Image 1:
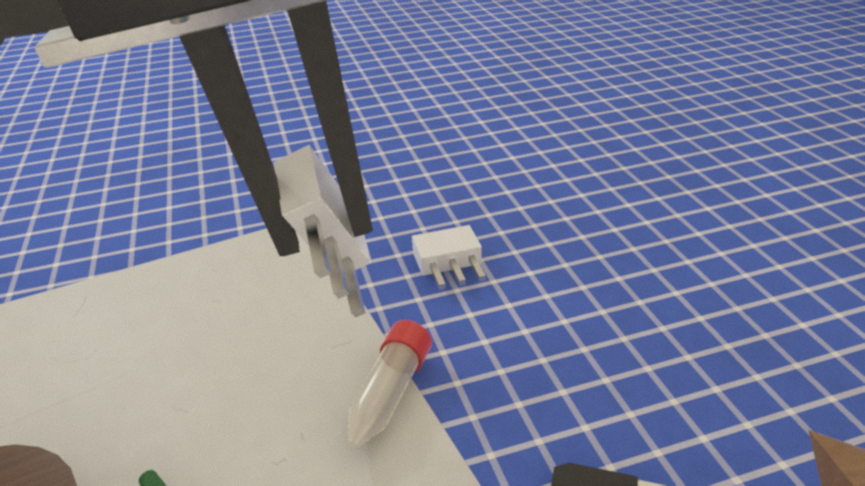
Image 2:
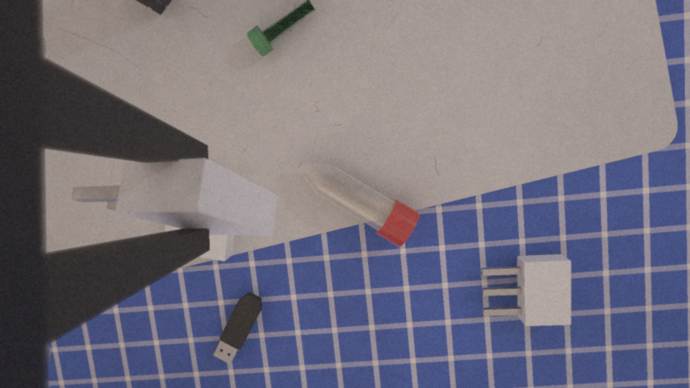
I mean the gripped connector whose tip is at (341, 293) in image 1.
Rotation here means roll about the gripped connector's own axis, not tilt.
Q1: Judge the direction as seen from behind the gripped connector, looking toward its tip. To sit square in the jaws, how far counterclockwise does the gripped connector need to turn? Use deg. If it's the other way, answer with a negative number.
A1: 14
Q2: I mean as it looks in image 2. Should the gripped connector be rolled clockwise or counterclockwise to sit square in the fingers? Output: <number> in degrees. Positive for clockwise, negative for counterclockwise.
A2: -14
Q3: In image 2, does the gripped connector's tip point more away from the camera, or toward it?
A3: away
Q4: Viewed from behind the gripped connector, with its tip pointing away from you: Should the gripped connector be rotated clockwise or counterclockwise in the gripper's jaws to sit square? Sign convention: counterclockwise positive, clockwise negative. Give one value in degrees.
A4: 14
